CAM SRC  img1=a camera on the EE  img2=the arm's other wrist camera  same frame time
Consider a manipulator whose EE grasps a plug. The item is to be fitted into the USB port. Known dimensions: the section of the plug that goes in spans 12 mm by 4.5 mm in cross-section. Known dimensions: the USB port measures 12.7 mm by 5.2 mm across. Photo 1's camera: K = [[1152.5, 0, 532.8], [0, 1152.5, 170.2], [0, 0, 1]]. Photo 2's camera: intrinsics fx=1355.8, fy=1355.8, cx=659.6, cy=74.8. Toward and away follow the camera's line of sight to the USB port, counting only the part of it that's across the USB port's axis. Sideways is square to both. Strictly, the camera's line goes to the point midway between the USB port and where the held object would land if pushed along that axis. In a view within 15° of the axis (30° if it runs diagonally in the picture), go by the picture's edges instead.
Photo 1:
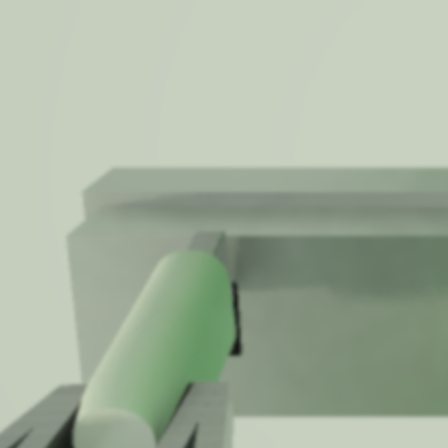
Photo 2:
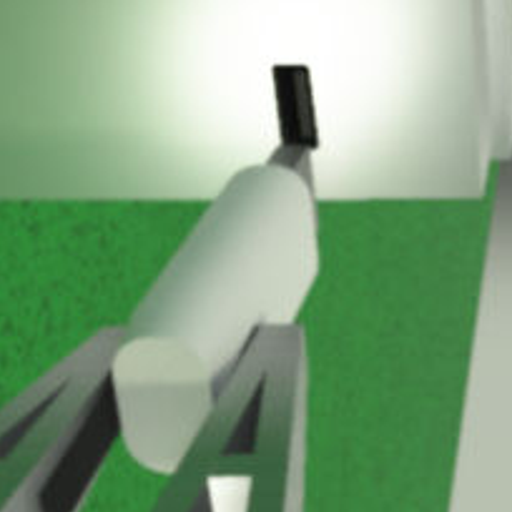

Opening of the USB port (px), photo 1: [223, 319]
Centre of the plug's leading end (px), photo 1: [214, 265]
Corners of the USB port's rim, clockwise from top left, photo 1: [204, 281], [237, 281], [242, 356], [209, 356]
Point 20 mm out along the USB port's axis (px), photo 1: [189, 374]
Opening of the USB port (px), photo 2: [295, 107]
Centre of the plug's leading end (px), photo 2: [297, 187]
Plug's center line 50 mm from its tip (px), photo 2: [166, 404]
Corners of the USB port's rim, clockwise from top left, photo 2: [269, 63], [310, 63], [320, 150], [280, 150]
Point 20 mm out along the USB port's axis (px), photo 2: [257, 188]
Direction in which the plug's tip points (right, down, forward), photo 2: [0.00, -0.34, 0.94]
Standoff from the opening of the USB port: 0.003 m
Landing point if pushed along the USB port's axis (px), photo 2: [303, 174]
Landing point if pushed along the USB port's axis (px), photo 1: [219, 259]

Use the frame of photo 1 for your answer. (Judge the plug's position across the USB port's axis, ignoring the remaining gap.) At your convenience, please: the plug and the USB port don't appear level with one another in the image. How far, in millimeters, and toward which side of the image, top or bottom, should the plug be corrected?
Toward the bottom, 10 mm

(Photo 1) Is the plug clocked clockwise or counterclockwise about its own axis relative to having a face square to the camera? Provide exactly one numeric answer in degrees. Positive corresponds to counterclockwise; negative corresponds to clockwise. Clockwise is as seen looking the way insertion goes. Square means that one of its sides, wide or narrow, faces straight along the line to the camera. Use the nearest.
29

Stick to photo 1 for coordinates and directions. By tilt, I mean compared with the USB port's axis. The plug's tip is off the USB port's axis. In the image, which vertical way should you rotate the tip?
Down

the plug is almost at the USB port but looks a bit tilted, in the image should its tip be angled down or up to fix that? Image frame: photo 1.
its tip should be angled down.

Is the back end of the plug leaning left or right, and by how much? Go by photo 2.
Left, 4°

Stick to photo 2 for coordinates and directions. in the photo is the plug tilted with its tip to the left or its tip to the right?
right
